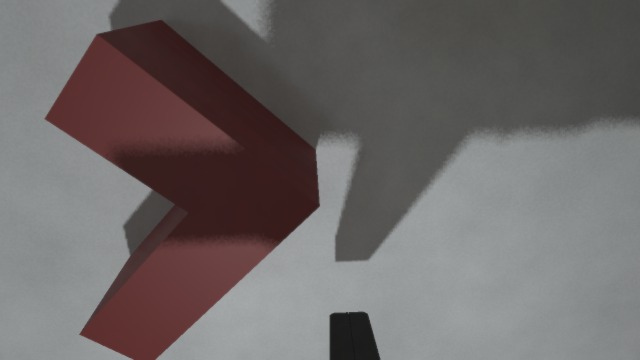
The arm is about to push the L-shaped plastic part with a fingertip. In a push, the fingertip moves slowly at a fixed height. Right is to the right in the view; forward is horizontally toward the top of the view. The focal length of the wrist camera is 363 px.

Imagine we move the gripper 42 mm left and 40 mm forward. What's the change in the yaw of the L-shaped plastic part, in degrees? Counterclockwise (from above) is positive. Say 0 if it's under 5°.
0

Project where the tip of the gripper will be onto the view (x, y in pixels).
[187, 215]

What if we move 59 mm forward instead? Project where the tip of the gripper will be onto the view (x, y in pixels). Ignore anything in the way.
[356, 143]

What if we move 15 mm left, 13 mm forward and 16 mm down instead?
[299, 255]

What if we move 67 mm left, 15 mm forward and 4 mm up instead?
[103, 301]
